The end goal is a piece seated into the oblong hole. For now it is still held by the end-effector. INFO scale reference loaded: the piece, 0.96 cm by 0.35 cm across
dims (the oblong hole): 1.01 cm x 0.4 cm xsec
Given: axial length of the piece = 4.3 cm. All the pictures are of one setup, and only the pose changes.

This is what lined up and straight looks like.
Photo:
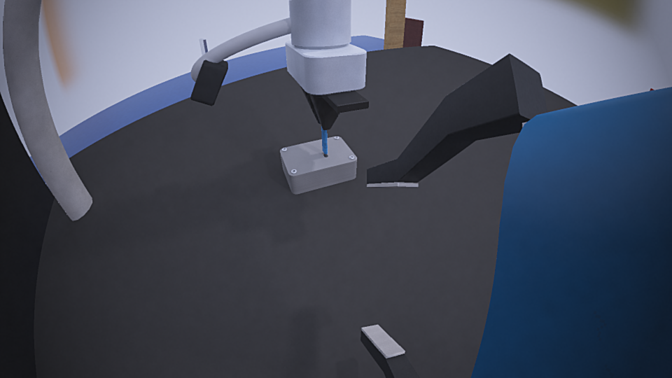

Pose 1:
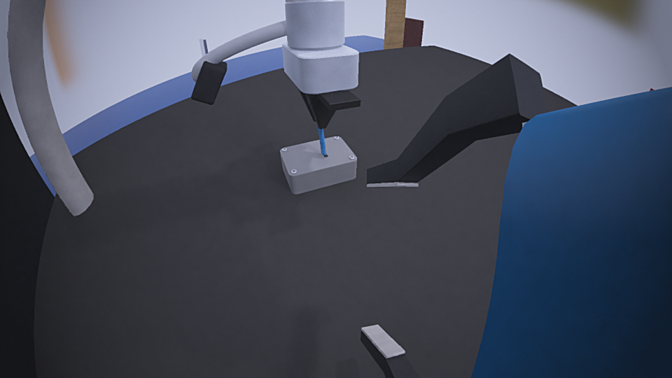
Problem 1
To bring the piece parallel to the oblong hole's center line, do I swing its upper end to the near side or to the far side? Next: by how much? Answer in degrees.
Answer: Near side, 18.9°

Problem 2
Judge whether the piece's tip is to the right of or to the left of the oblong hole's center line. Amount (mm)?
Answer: Left, 1 mm

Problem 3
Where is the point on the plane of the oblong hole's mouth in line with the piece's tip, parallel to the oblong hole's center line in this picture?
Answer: [323, 156]

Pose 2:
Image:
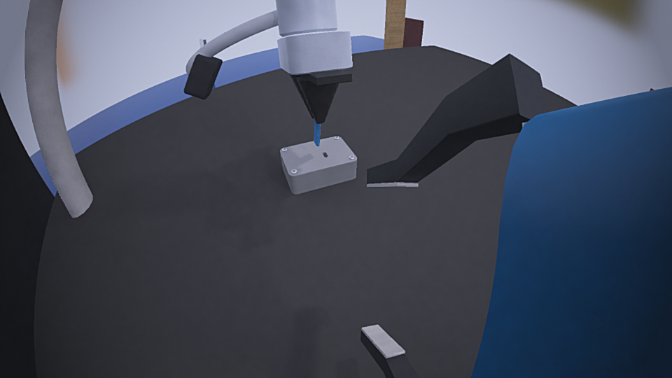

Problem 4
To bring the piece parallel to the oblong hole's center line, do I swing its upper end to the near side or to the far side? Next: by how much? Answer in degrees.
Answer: Far side, 11.0°

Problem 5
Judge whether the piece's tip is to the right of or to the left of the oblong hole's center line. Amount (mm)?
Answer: Left, 8 mm

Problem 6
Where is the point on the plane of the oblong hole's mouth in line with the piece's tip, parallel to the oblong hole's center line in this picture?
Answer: [317, 154]

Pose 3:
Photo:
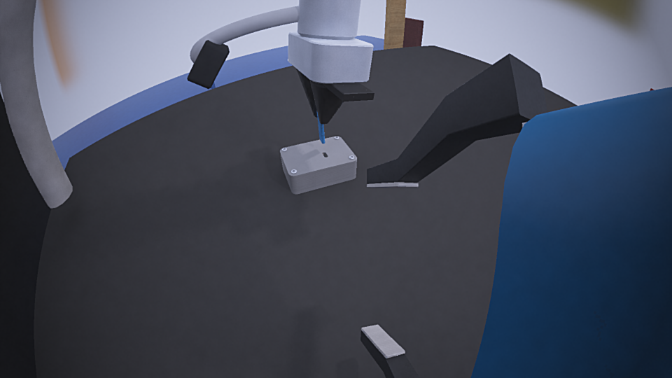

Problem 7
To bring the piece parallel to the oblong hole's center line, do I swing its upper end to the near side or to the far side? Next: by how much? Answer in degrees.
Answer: Far side, 15.0°

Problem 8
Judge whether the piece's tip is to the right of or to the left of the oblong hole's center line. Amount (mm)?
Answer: Left, 2 mm

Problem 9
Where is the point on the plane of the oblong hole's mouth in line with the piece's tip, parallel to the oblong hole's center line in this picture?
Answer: [322, 150]
